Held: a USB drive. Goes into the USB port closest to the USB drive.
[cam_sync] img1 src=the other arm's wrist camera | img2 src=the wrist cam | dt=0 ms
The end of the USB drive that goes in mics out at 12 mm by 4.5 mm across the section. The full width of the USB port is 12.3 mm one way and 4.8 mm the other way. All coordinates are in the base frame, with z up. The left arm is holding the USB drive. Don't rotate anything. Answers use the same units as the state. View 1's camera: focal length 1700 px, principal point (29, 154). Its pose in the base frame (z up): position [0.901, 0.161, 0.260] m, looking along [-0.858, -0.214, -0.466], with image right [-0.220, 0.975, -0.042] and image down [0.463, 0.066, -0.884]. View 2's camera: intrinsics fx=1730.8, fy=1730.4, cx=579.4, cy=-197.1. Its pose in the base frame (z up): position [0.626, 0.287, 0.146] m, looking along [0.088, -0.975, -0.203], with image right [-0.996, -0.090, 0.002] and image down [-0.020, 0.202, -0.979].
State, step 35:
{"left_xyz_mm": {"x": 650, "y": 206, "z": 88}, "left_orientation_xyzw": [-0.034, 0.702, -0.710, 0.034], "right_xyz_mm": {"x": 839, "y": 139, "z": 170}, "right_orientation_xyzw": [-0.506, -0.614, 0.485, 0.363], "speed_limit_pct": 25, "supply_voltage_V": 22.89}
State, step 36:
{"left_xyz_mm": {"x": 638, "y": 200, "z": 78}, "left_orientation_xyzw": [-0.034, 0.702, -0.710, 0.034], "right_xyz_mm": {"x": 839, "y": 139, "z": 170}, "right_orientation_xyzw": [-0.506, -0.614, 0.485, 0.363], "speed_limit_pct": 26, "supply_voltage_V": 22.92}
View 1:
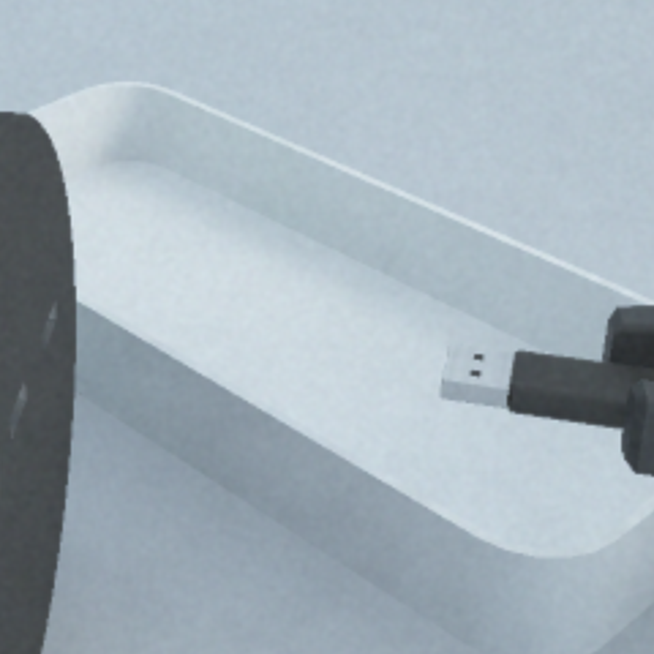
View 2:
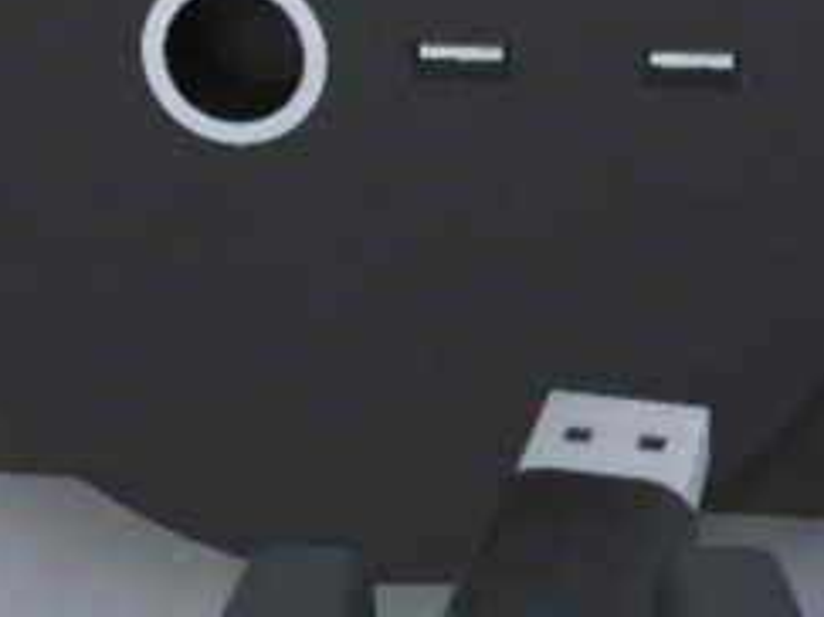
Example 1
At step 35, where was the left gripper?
{"x": 650, "y": 206, "z": 88}
